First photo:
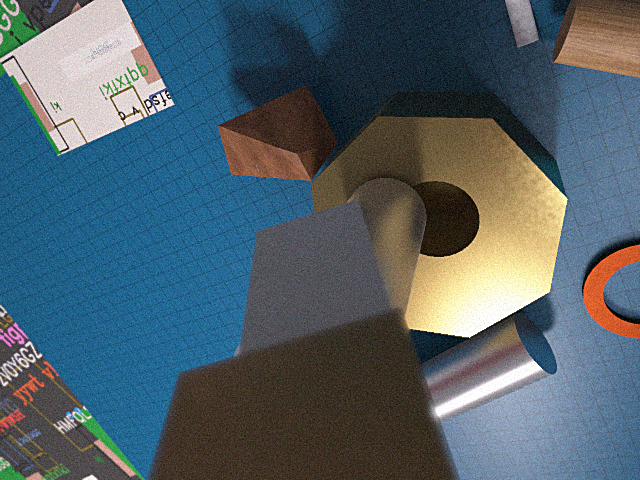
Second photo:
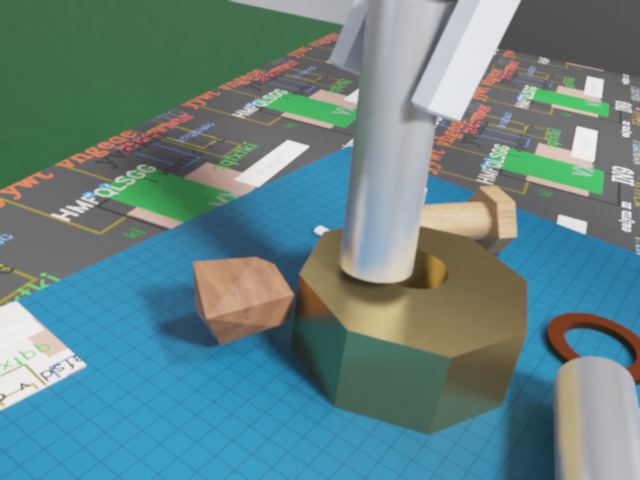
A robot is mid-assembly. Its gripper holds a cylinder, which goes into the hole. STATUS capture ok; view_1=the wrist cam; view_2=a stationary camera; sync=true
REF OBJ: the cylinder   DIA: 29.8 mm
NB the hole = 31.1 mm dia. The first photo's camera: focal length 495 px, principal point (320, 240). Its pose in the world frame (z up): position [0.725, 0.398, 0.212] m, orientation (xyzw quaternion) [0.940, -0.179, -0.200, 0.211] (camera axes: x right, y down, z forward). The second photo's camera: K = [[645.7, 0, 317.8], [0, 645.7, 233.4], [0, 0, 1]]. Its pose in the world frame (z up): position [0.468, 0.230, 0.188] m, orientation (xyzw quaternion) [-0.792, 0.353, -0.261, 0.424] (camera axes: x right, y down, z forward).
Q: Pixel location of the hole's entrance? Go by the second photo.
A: (411, 267)
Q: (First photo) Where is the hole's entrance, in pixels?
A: (435, 220)
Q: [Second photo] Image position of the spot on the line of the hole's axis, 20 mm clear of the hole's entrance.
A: (420, 226)
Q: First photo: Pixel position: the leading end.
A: (385, 216)
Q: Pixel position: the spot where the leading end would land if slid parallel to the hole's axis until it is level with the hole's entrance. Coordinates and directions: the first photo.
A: (387, 212)
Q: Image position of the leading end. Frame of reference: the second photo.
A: (375, 265)
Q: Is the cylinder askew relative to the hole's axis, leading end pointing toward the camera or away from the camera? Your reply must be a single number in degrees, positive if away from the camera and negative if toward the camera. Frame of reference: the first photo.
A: 8
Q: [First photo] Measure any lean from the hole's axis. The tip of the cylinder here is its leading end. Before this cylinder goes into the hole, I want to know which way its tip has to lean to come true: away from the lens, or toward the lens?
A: Toward the lens
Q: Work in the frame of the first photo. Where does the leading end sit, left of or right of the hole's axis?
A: left
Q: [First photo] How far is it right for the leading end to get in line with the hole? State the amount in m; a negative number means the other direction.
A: 0.018
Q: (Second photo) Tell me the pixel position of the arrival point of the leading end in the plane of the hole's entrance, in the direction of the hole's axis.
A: (374, 273)
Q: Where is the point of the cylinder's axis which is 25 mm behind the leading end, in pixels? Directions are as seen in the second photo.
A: (383, 208)
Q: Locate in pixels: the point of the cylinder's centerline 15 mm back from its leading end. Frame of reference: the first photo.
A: (379, 230)
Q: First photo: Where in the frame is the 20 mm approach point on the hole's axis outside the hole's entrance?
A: (429, 246)
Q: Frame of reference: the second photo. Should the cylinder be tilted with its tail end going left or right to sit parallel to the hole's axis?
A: right
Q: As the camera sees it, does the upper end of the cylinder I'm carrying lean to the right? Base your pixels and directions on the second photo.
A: No
